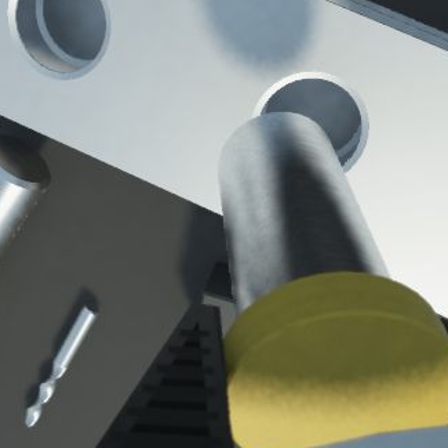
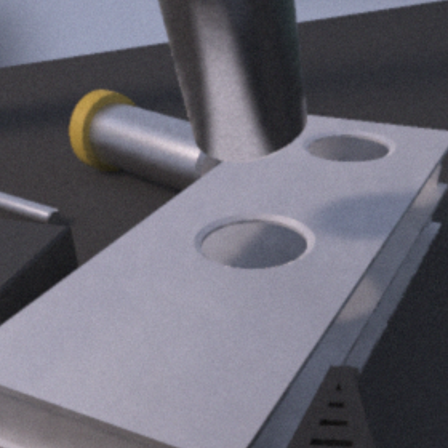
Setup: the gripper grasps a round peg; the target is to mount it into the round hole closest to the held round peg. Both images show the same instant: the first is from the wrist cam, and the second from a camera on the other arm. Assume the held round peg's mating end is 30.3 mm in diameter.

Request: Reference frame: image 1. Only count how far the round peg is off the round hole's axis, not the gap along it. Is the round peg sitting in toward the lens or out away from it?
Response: out

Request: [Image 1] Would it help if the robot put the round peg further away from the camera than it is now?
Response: No

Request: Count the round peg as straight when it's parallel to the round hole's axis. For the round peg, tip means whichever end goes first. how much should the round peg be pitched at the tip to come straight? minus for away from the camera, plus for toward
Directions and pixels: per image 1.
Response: -4°

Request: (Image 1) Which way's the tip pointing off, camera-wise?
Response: Toward the camera.

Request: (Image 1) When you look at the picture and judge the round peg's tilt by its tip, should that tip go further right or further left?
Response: The tip should go further right.

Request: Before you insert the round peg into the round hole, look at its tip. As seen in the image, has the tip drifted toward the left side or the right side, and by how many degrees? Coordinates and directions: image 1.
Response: The left side, 16 degrees
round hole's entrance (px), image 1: (307, 131)
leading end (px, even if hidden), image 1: (273, 163)
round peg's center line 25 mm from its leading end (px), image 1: (287, 211)
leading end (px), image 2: (251, 132)
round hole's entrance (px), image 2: (254, 239)
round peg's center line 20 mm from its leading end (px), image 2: (237, 60)
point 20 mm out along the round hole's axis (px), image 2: (253, 171)
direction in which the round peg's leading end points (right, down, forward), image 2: [0.20, 0.62, 0.76]
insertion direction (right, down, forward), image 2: [0.04, 0.80, 0.60]
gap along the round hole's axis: 28 mm
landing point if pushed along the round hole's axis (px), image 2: (252, 228)
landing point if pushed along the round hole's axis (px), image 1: (285, 133)

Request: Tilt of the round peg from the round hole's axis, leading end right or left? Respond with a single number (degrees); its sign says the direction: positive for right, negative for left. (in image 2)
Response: +9

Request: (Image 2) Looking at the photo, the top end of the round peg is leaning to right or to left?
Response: left
